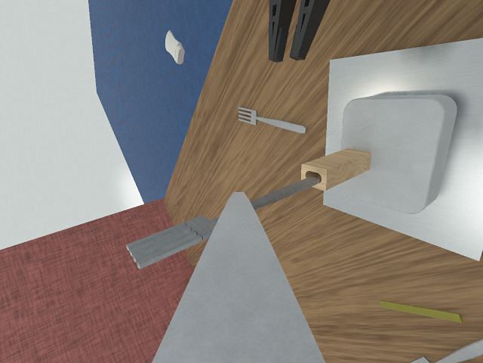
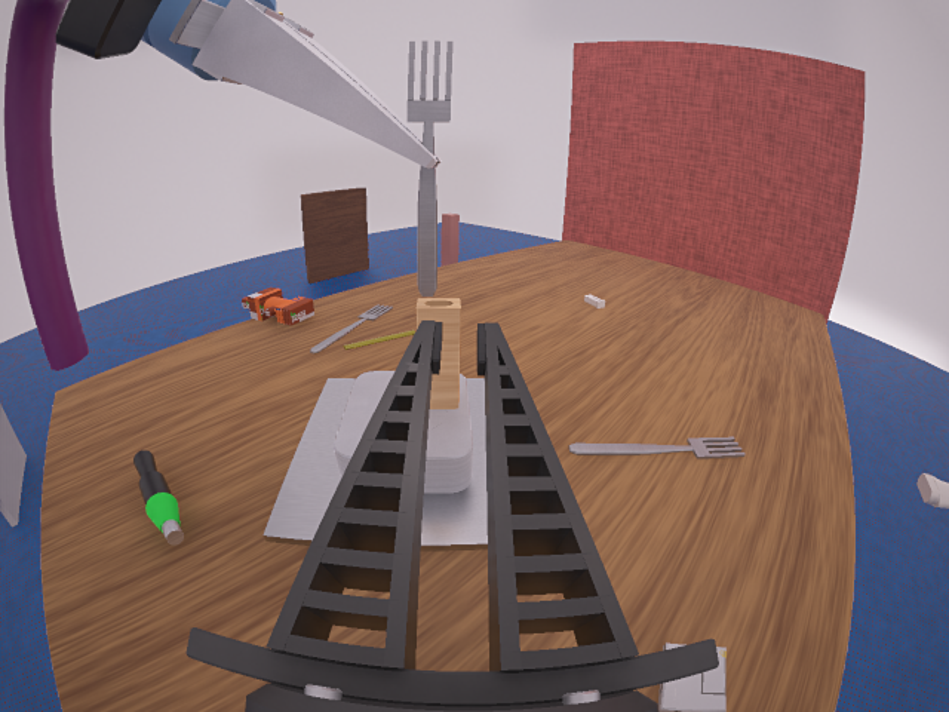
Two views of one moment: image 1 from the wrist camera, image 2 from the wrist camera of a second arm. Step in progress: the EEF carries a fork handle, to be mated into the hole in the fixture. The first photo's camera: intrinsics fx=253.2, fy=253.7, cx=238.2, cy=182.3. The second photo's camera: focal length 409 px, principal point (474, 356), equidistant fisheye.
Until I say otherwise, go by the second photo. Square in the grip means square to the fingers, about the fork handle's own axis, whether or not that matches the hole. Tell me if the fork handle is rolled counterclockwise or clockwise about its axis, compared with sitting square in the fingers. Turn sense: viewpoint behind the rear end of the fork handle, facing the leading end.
Counterclockwise
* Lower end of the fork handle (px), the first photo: (316, 179)
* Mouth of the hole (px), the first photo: (313, 177)
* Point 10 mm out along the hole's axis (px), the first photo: (303, 181)
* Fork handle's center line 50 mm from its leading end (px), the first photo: (258, 203)
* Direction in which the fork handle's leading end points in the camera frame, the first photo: [0.80, -0.27, 0.54]
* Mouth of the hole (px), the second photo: (438, 303)
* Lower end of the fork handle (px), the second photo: (427, 296)
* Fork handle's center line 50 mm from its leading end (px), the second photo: (427, 189)
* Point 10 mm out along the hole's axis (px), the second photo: (438, 283)
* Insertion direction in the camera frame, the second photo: [-0.03, 0.89, 0.46]
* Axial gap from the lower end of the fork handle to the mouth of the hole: 3.9 mm
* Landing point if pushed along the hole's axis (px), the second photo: (427, 303)
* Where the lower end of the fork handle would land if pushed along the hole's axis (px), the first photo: (319, 177)
